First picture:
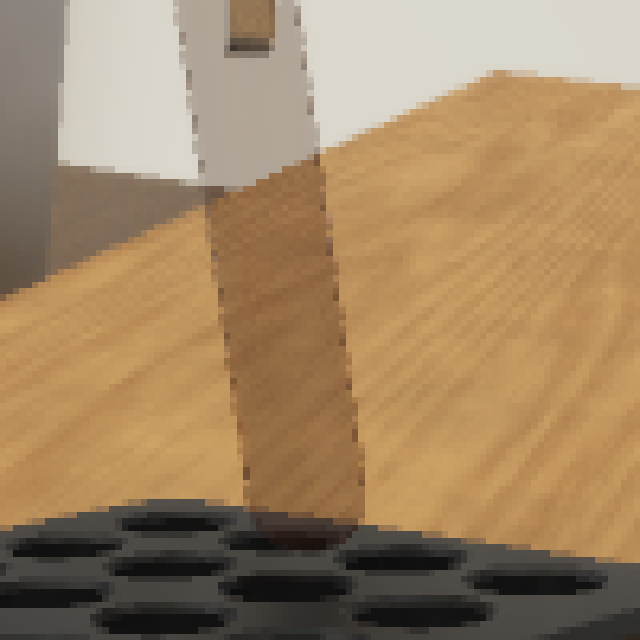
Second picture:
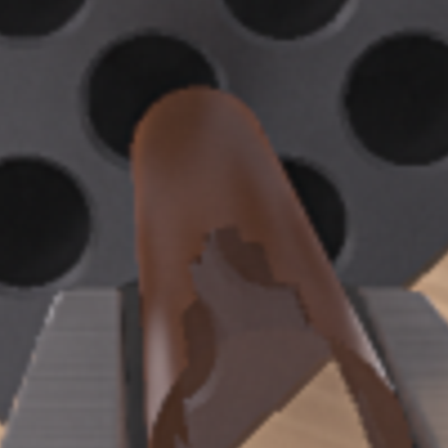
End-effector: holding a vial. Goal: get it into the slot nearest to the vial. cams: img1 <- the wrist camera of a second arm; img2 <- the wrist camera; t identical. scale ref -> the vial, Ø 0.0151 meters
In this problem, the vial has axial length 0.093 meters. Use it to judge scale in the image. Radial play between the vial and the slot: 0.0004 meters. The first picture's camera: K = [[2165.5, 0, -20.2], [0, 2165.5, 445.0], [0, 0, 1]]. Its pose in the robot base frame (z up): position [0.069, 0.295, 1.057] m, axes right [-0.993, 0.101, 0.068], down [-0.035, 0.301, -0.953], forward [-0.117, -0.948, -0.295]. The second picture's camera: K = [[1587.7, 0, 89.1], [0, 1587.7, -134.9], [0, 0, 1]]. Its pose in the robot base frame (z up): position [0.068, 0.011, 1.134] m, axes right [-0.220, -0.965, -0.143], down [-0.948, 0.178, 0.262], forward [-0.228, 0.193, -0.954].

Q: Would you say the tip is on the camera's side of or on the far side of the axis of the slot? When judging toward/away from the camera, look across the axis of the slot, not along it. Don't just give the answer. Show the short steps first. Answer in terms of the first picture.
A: The first picture: tip at [315, 551], slot at [287, 586]
The second picture: tip at [196, 142], slot at [154, 102]
Let g be the gap along the axis, d the offset away from the first picture's camera, and s the offset to the right in the first picture
s ≈ 3.6 mm
In the first picture it looks 4.4 mm out along the axis: 0.98 g + 0.22 d = 4.4
In the second picture it looks 4.3 mm across the axis (right is positive): 0.99 d - 0.15 s = 4.3
Solving: g = 3.4 mm, d = 4.9 mm
Answer: far side

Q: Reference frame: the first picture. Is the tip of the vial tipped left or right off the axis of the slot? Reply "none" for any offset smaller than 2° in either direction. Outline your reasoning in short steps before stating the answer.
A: Tip at [315, 551]
50 mm back along its center line: [259, 164]
If it were straight, that would be at [303, 159]
The difference has a component of 43.7 px left
At about 8.08 px/mm, that's 43.7 / 8.08 = 5.4 mm
Its rear end leans asin(5.4 / 50) = 6° that way, so its tip points right
Answer: right
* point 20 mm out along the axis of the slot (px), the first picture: [282, 430]
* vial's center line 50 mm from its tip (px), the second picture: [227, 258]
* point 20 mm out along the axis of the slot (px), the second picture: [160, 155]
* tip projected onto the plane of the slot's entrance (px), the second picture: [194, 133]
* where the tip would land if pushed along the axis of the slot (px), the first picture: [315, 577]
